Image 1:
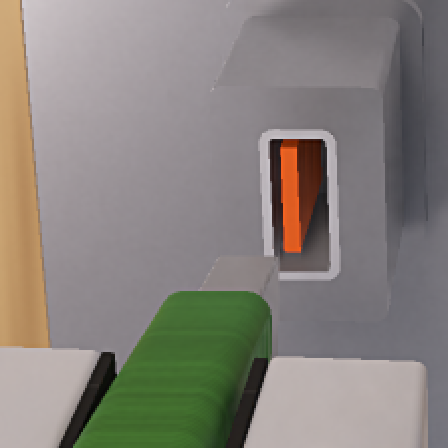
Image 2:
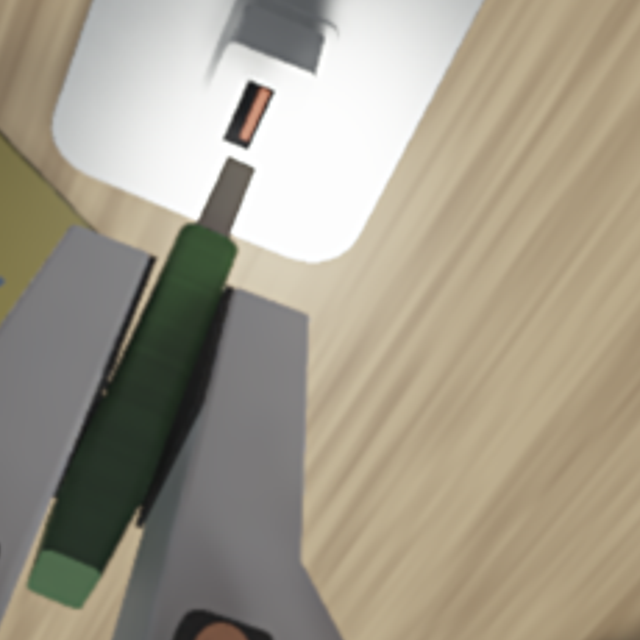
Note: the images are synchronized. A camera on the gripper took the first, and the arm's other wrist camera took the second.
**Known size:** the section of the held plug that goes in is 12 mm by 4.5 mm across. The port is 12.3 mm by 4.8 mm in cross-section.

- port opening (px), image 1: [299, 205]
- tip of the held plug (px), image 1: [247, 337]
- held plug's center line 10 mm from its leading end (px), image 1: [220, 396]
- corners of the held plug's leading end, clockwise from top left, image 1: [217, 254], [279, 254], [277, 420], [215, 420]
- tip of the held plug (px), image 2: [230, 185]
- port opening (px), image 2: [248, 115]
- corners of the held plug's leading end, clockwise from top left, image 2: [227, 151], [259, 166], [233, 216], [203, 202]
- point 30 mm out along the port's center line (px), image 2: [195, 256]
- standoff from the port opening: 16.6 mm
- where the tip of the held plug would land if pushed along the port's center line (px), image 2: [255, 115]
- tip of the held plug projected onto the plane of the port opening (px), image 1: [288, 210]
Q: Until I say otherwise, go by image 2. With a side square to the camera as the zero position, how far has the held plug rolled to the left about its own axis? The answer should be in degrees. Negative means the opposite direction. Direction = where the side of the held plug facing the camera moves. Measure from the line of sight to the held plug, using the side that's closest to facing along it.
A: -2
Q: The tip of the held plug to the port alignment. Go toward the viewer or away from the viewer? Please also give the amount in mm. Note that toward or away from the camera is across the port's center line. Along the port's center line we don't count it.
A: 0.4 mm away
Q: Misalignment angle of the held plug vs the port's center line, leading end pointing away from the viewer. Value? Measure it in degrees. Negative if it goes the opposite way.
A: -14
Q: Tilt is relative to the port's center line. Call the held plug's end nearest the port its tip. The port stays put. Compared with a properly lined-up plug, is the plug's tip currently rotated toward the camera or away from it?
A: The tip is rotated 14° toward the camera.
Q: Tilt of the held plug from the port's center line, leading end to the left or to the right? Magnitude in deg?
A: 3° right
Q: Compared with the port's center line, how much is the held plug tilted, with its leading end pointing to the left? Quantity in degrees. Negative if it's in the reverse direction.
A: -3
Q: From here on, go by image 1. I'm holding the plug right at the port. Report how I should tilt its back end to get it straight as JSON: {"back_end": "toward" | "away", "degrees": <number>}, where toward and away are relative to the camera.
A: {"back_end": "away", "degrees": 14}
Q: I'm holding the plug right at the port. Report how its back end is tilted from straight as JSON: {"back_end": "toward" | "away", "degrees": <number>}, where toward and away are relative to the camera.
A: {"back_end": "toward", "degrees": 14}
